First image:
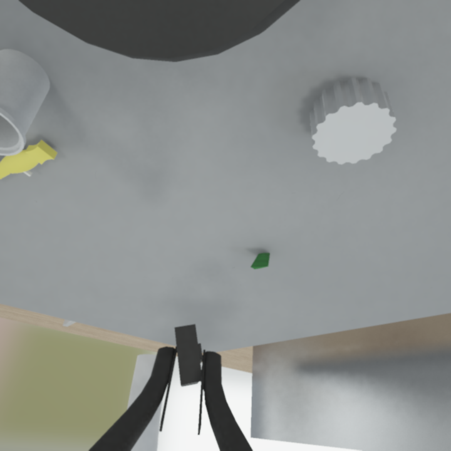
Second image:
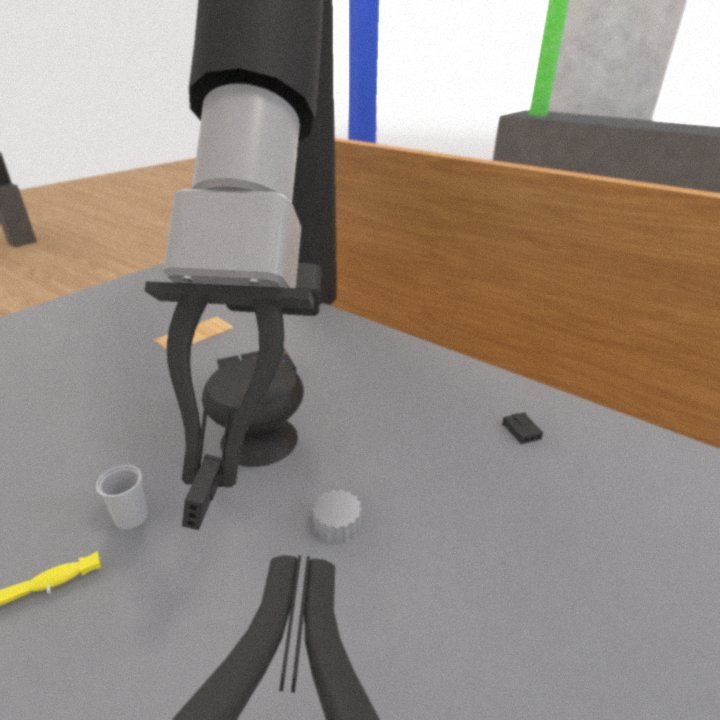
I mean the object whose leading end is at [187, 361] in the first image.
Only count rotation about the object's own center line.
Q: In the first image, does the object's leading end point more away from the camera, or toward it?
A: away
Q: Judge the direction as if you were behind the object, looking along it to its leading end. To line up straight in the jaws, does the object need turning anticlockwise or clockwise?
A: clockwise
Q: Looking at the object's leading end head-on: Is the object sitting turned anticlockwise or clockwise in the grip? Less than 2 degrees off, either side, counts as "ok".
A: clockwise
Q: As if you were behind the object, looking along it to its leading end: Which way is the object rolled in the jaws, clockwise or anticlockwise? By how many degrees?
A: anticlockwise, 15.3 degrees
